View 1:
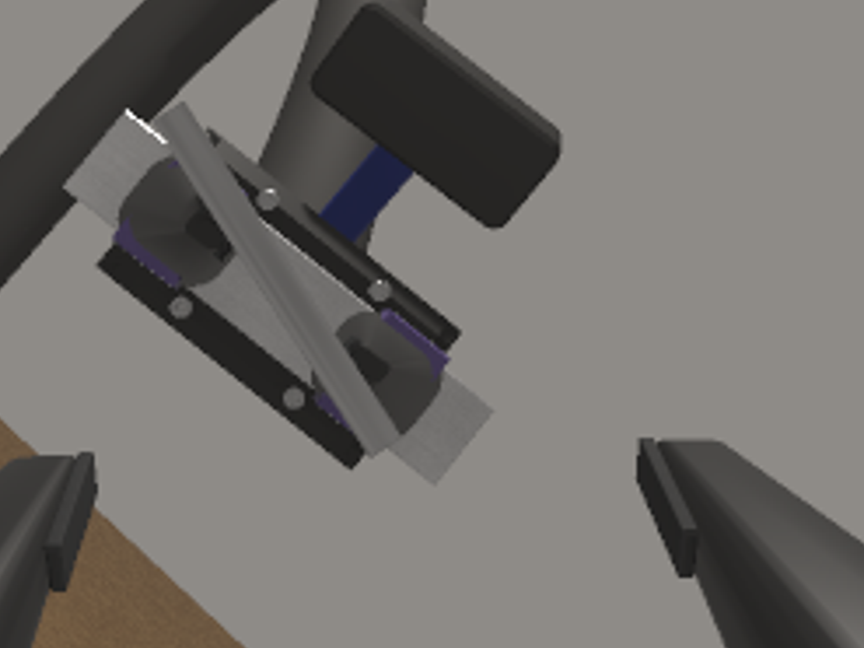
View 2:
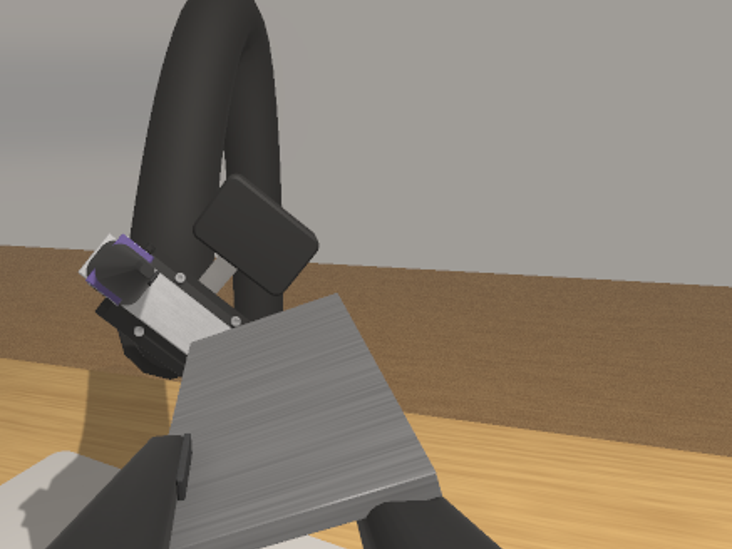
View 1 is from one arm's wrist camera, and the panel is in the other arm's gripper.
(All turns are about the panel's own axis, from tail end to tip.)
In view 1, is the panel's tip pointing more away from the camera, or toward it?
Toward
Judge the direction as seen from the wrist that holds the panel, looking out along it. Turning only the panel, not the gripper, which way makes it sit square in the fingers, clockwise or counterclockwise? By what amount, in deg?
Clockwise, 18 degrees
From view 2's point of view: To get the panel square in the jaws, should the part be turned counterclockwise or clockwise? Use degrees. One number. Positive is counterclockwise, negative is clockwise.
-18
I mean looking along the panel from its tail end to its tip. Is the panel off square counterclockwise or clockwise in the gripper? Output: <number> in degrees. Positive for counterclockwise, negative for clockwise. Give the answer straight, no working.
18
